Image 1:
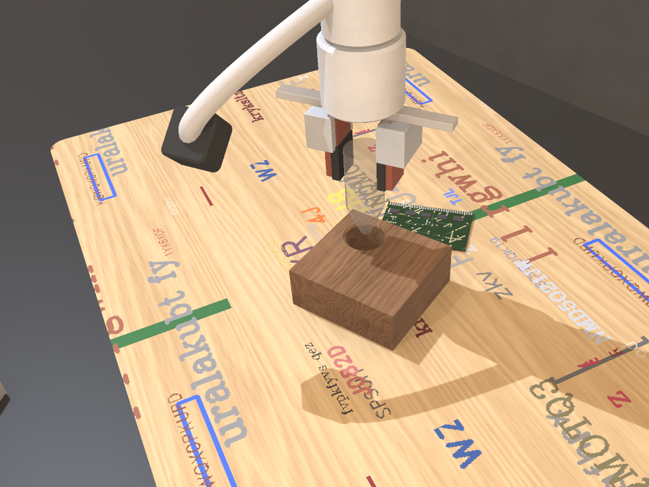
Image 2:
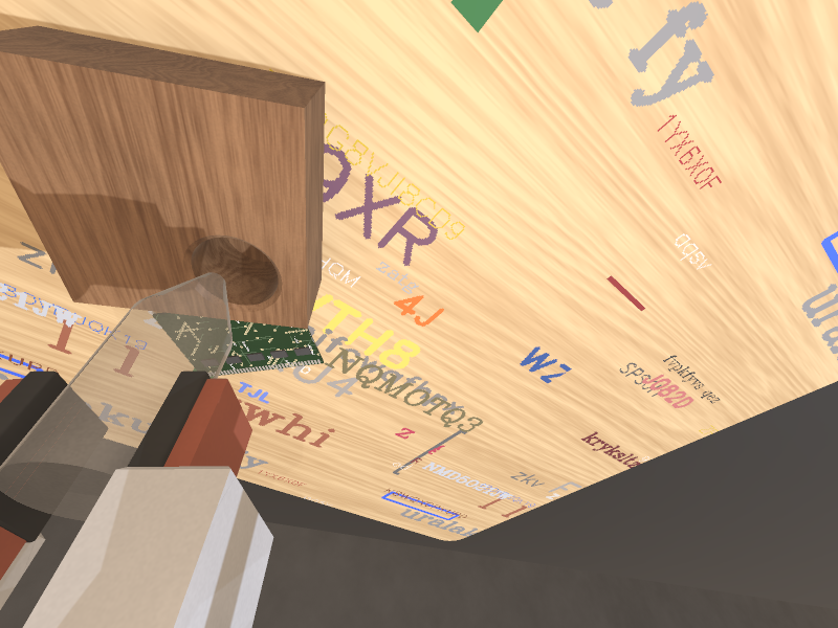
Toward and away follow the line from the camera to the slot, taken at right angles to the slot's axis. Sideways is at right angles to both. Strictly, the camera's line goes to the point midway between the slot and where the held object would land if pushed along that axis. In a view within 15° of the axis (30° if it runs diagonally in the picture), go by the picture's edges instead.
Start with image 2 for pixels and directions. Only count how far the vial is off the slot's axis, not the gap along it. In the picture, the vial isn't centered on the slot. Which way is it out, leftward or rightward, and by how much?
Leftward, 4.6 mm
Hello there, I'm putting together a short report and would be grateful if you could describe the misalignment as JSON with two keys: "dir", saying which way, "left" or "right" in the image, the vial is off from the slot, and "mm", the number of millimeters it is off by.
{"dir": "left", "mm": 4.6}
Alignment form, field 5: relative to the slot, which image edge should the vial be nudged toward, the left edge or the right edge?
Right edge
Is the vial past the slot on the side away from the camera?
No
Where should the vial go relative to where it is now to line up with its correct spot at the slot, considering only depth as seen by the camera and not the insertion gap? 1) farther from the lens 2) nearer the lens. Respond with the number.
1
